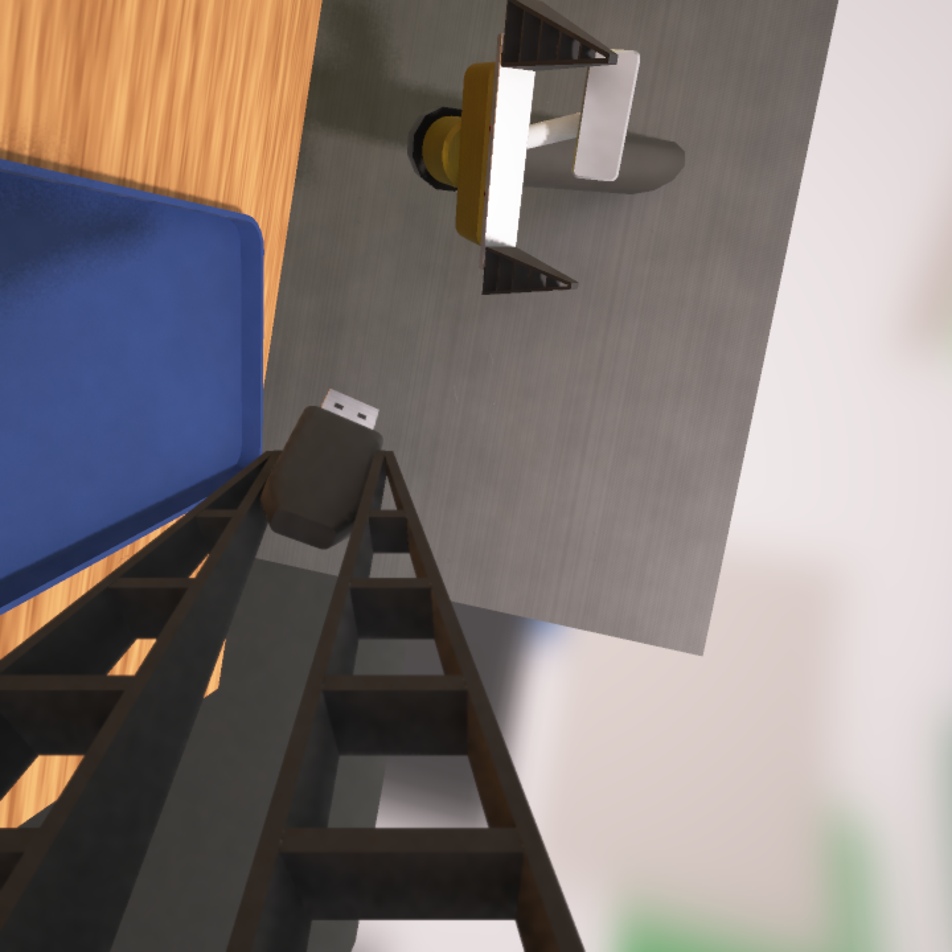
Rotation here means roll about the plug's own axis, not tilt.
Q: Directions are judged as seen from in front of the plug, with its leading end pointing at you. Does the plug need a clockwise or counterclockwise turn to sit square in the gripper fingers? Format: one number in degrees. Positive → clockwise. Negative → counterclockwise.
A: 27
